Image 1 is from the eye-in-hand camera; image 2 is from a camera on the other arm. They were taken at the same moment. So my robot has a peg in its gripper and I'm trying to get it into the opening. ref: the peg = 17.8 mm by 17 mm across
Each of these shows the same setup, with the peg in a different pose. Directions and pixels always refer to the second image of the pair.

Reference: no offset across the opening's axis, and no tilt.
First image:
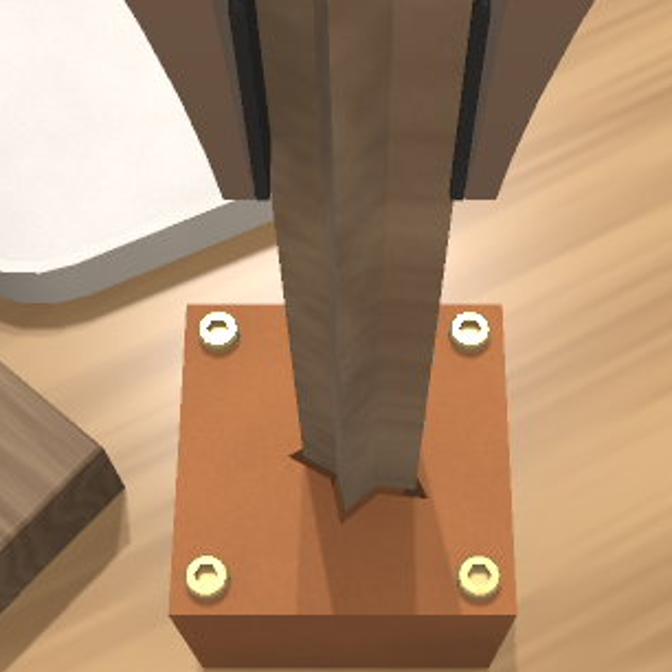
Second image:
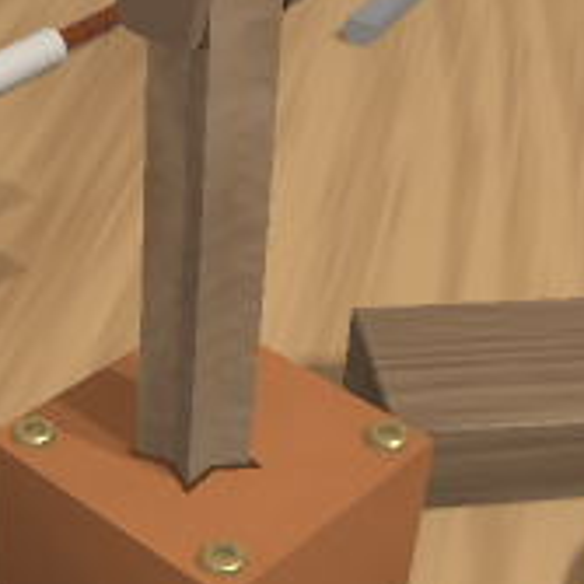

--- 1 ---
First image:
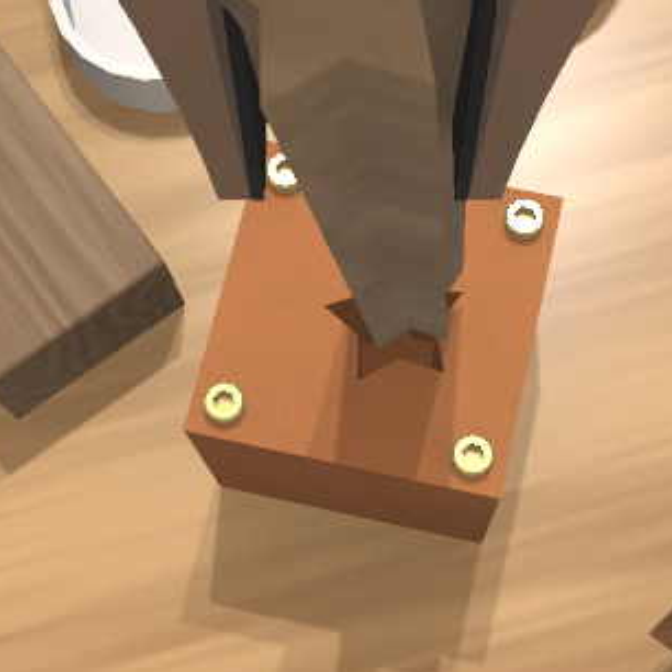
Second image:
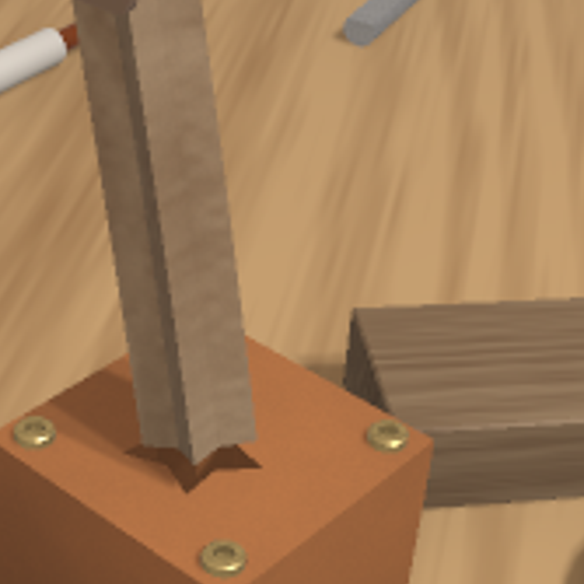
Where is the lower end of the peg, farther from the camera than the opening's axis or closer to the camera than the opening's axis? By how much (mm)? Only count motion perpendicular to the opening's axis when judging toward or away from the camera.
2.7 mm closer
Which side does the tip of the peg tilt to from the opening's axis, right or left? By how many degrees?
10° right
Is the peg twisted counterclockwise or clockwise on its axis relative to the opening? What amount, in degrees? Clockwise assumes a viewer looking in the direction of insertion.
0°
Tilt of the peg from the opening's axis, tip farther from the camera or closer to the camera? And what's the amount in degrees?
9° closer
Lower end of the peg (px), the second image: (201, 433)
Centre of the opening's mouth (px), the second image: (195, 446)
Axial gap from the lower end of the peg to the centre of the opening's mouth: 4.9 mm

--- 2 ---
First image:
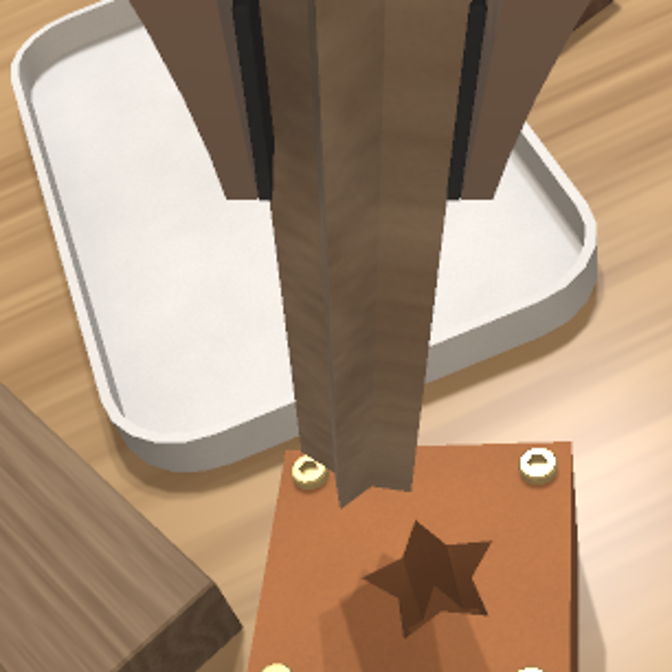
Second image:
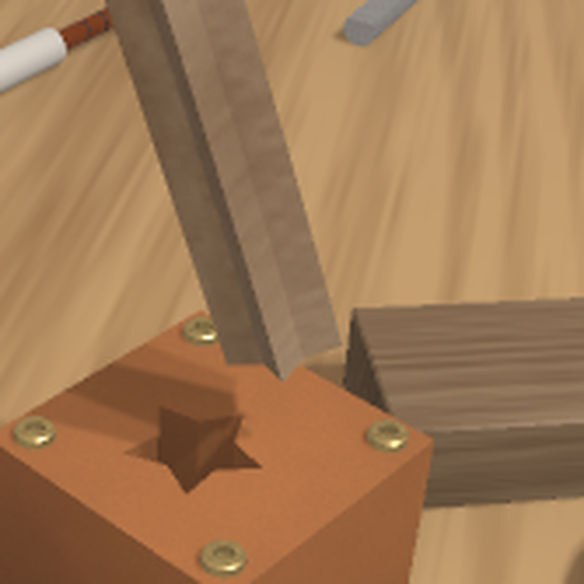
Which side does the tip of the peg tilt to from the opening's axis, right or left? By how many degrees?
17° right
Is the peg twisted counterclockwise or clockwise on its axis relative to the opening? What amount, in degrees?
2° counterclockwise
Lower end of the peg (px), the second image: (285, 343)
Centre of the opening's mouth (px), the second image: (195, 446)
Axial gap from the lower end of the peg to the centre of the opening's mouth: 20.9 mm

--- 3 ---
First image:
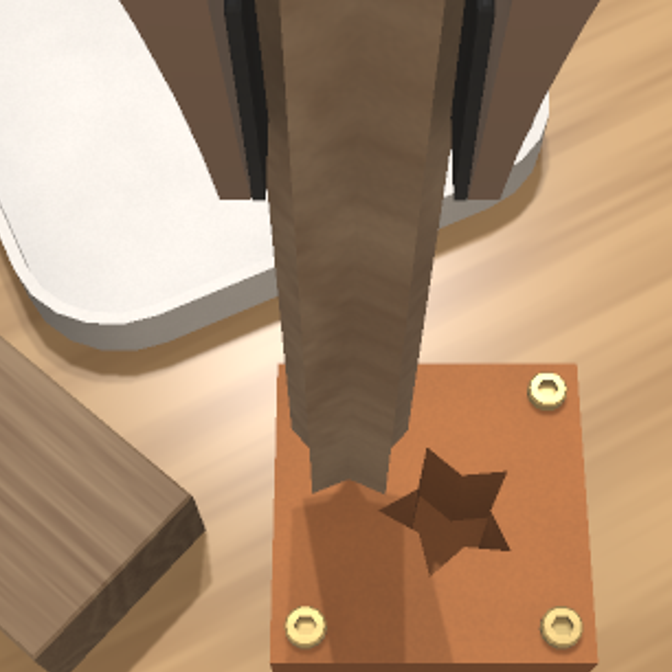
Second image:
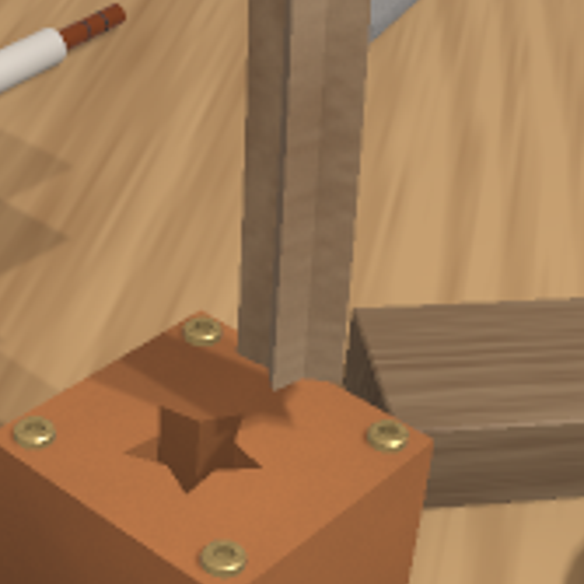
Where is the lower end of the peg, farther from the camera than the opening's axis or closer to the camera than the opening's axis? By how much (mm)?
9.1 mm farther
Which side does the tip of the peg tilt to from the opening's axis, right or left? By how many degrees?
1° right
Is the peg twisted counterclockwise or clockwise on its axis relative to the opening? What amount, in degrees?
19° clockwise
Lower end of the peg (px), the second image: (295, 358)
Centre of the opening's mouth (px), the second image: (195, 446)
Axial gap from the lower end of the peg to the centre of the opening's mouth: 12.0 mm

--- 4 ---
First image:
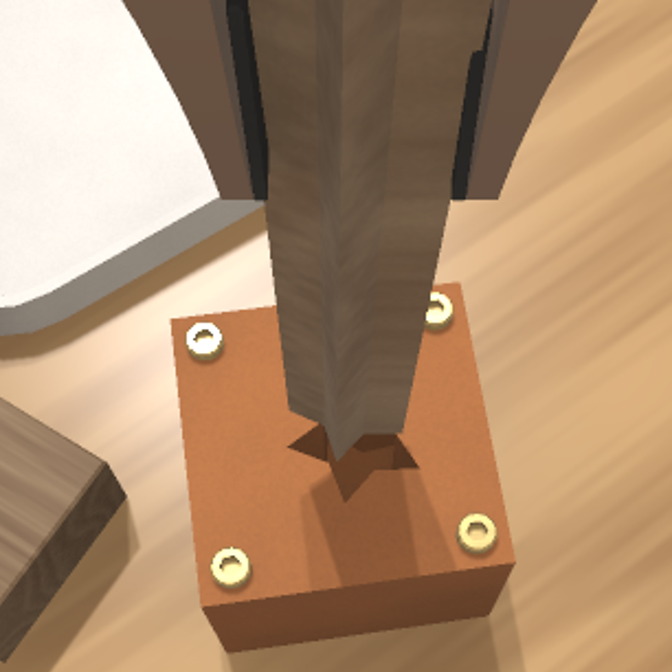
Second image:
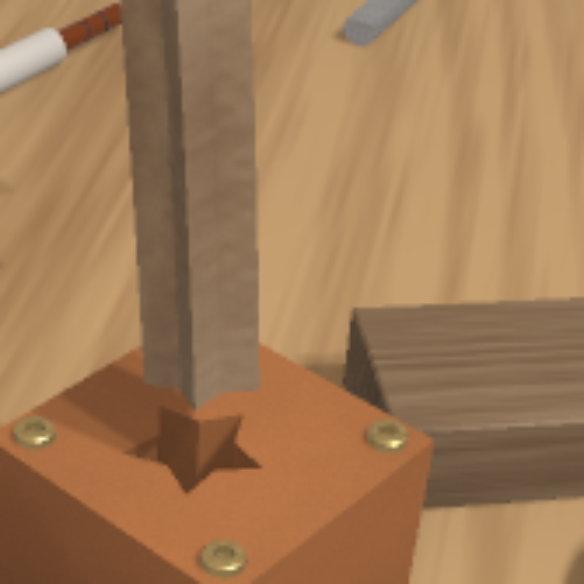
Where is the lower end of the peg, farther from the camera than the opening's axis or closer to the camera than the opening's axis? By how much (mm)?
0.8 mm farther
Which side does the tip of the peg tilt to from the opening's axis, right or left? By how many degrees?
4° right
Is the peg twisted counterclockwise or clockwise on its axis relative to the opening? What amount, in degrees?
2° clockwise
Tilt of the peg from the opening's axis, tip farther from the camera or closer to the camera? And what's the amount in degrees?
3° closer
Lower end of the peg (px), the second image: (204, 376)
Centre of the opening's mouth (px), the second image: (195, 446)
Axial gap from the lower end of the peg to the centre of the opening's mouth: 13.4 mm
